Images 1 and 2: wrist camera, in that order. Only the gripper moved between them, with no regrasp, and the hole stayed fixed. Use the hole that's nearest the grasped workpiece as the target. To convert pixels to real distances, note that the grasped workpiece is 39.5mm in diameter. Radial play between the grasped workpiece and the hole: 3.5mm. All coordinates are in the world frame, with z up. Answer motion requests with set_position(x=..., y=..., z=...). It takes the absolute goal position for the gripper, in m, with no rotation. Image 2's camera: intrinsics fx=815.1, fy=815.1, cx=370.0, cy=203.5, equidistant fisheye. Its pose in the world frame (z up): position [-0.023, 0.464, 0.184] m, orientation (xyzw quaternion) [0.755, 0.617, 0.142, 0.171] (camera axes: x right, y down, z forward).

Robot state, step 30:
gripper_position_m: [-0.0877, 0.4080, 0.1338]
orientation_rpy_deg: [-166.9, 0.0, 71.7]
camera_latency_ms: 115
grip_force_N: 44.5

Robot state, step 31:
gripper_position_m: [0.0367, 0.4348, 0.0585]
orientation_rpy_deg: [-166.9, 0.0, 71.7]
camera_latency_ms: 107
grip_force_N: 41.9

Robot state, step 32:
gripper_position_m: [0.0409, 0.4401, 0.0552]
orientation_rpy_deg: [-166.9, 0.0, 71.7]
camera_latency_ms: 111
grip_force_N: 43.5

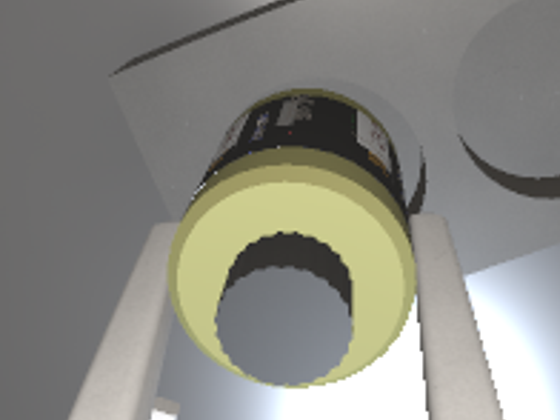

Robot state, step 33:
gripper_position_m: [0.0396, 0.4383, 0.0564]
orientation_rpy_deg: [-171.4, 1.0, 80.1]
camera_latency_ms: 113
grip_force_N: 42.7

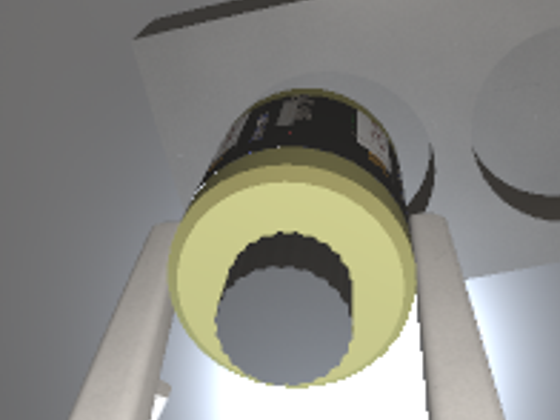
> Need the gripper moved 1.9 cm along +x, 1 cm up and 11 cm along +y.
set_position(x=0.0586, y=0.5483, z=0.0664)
